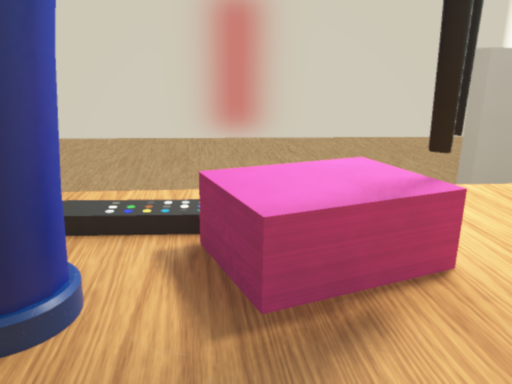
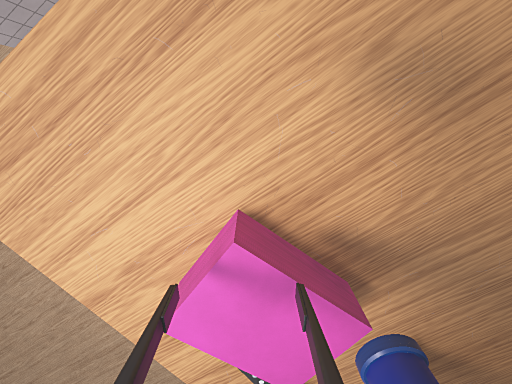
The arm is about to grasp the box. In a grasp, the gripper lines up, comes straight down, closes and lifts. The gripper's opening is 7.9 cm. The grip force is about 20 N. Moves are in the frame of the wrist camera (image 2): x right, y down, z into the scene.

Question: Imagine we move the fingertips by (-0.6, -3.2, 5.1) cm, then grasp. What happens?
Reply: It slips out as the fingers close.

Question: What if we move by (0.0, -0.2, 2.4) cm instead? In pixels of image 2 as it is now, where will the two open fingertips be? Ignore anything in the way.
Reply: (189, 274) and (290, 273)

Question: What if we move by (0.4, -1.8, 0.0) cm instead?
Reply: (185, 264) and (301, 263)
